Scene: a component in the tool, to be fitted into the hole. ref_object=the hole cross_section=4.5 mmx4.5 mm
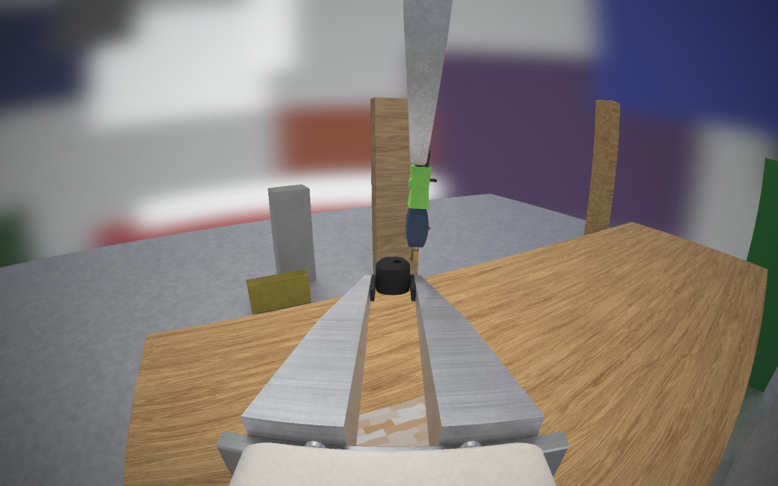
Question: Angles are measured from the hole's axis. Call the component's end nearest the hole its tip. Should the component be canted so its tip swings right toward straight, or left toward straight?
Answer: Right
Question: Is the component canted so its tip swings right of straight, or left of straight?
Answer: Left
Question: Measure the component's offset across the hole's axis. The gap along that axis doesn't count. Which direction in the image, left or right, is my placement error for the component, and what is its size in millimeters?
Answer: Right, 8.4 mm
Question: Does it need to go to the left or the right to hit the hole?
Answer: left
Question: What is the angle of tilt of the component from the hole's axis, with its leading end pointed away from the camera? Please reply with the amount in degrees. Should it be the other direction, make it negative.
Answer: 0
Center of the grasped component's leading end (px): (414,259)
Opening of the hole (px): (397,261)
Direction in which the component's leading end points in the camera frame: [-0.05, 0.96, 0.28]
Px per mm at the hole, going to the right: 2.0
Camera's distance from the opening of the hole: 17.4 cm
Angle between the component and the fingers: 1 degree
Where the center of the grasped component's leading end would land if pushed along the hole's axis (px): (414,261)
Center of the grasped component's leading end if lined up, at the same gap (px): (397,260)
